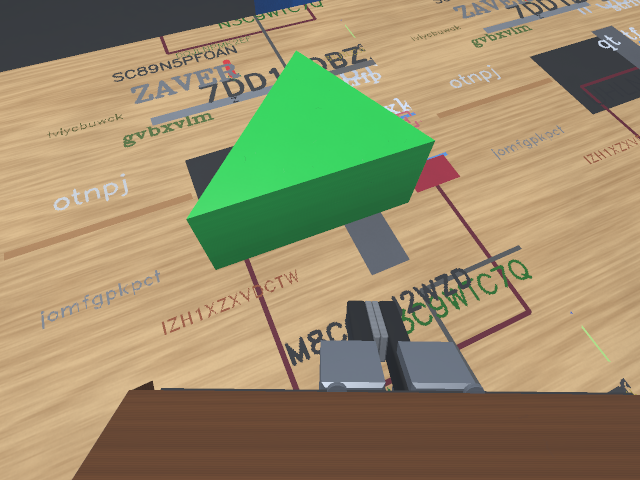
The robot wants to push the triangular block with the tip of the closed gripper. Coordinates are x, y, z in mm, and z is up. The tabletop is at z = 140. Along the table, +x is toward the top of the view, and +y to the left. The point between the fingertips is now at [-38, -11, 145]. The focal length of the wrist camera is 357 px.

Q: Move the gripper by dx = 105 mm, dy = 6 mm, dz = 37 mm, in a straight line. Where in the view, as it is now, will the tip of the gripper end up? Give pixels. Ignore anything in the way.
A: [354, 60]

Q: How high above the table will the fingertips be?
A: 42 mm

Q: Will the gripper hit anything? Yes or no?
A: Yes
